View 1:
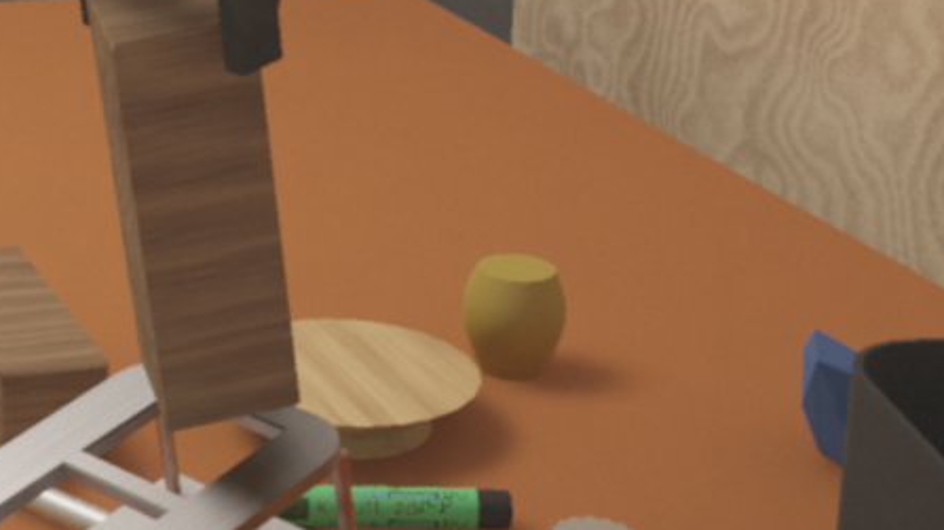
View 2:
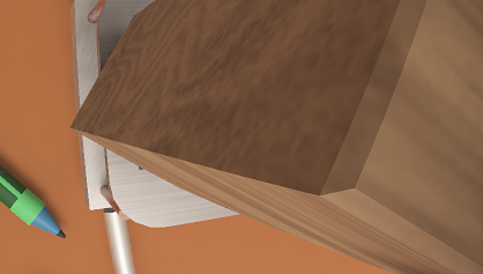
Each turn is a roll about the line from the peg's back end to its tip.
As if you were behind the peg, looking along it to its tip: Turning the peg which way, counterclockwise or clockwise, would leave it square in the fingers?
counterclockwise
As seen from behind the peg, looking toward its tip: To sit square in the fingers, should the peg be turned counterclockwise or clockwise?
counterclockwise
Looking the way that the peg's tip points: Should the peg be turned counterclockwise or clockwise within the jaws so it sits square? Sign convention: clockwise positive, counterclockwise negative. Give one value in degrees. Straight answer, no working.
-30
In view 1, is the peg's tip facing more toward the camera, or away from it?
away
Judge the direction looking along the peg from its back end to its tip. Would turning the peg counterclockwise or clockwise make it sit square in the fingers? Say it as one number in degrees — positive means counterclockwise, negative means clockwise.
30
